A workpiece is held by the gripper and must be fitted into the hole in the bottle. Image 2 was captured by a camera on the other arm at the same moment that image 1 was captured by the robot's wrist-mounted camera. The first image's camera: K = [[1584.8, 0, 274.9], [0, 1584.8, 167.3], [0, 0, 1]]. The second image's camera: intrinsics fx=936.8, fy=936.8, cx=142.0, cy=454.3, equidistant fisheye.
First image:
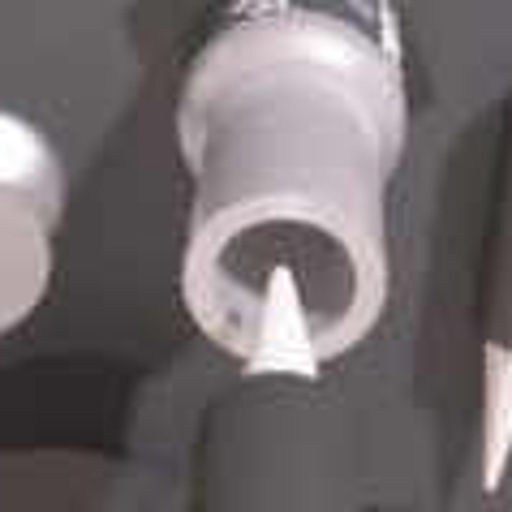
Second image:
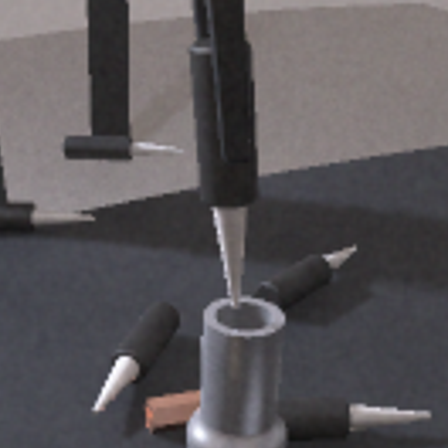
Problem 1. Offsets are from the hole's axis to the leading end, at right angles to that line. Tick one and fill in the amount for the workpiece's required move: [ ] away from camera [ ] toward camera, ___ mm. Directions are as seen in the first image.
Away from camera, 2.7 mm
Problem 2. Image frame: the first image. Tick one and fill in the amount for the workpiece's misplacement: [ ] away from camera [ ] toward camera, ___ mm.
Toward camera, 2.7 mm
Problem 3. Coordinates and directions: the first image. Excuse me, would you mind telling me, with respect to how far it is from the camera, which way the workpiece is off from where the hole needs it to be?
Too near the camera
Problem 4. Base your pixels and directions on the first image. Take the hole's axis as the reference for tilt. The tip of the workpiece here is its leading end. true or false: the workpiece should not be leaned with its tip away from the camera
true
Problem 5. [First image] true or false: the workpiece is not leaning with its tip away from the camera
false
